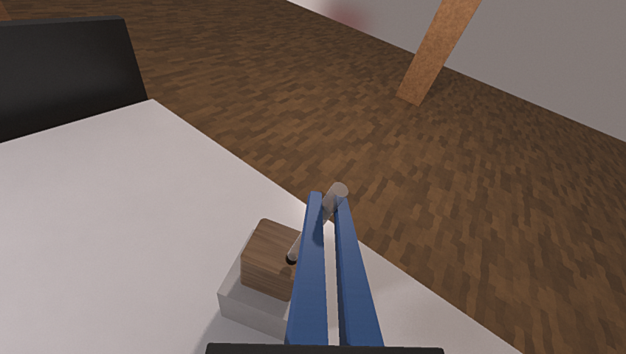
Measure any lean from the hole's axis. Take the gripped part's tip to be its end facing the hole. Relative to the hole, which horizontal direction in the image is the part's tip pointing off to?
Left
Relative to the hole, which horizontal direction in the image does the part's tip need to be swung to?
Right
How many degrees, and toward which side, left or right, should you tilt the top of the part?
7 degrees, left
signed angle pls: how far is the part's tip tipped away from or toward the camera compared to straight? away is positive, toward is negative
+4°
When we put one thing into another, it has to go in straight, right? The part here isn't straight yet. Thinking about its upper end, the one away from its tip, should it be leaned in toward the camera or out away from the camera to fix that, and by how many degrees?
Out away from the camera, 4 degrees.
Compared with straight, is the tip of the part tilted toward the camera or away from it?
The tip is tilted 4° away from the camera.
